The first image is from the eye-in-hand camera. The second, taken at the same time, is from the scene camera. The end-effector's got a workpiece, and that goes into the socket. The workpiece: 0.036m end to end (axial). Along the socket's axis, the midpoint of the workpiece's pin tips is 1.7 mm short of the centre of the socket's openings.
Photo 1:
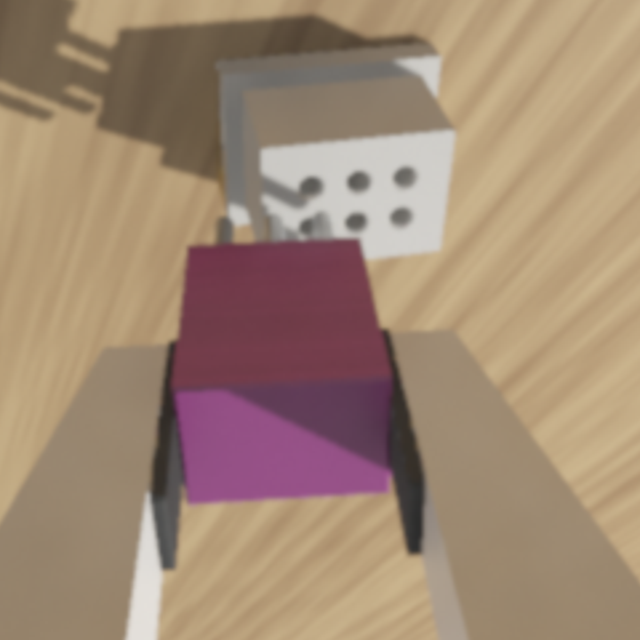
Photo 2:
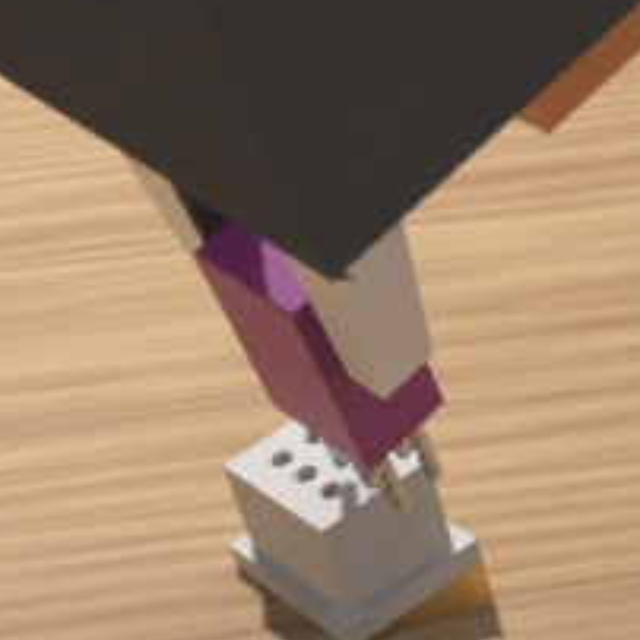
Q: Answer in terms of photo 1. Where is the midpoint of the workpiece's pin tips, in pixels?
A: (274, 244)
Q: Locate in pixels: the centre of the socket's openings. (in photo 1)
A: (356, 203)
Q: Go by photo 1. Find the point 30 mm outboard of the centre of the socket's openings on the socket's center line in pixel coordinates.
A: (440, 396)
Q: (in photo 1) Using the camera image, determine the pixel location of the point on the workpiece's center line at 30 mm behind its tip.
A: (283, 400)
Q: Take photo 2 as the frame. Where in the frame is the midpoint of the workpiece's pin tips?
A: (387, 467)
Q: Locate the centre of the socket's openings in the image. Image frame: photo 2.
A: (323, 462)
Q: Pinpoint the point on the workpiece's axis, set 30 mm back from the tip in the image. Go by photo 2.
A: (301, 288)
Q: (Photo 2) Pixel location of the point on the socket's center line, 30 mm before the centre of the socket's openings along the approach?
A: (251, 242)
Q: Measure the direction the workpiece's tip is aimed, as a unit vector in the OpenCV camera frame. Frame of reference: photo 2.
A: [0.38, 0.57, 0.73]
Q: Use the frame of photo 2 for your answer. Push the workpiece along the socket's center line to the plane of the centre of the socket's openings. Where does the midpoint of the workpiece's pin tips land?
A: (391, 479)
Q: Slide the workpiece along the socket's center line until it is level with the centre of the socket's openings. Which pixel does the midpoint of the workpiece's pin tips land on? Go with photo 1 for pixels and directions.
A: (271, 235)
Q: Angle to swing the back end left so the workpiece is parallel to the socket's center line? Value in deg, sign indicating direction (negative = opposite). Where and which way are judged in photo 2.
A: -6.0
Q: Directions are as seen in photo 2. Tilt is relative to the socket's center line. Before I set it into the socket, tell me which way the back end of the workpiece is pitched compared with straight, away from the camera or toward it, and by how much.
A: Toward the camera by 13.4°
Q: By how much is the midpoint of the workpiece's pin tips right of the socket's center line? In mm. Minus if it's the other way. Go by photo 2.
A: +6.7
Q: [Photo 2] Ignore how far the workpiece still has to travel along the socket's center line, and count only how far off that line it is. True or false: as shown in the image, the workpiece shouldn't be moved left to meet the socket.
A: False
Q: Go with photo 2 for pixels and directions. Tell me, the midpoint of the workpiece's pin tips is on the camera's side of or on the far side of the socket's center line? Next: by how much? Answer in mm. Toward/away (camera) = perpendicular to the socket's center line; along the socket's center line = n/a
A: Camera's side, 7.0 mm
